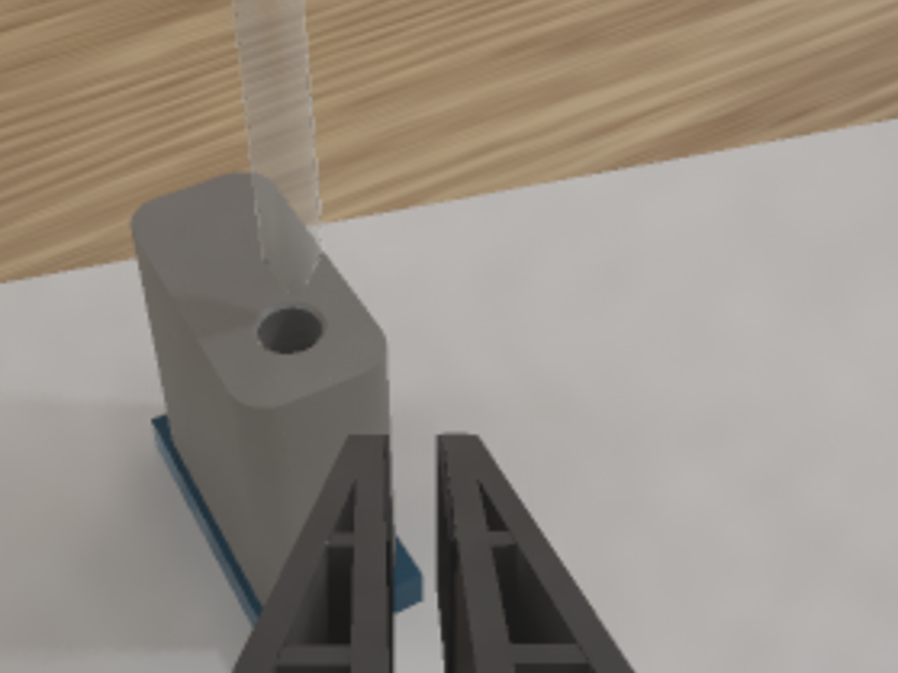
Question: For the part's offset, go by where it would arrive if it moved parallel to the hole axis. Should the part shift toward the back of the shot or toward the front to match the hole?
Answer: Toward the front

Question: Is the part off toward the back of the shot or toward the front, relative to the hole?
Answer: Toward the back

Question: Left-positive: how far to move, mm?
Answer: 1.7 mm
